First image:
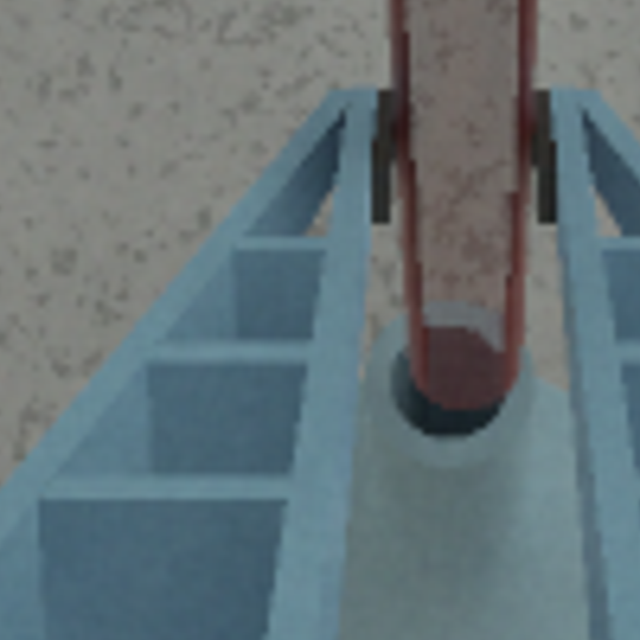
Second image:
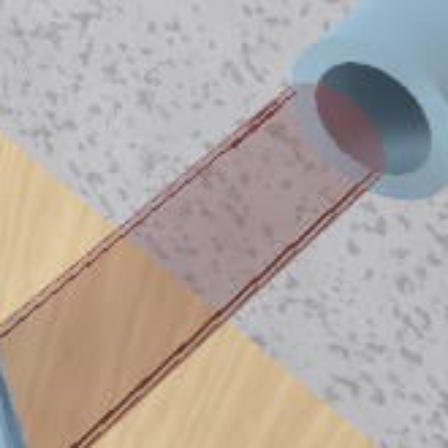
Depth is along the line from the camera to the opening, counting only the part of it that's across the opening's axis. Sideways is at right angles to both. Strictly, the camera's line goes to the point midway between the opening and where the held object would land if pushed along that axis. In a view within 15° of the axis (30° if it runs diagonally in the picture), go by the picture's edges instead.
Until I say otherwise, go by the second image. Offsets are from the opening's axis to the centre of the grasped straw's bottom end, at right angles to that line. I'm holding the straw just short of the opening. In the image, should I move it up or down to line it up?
down
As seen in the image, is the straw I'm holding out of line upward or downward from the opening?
upward
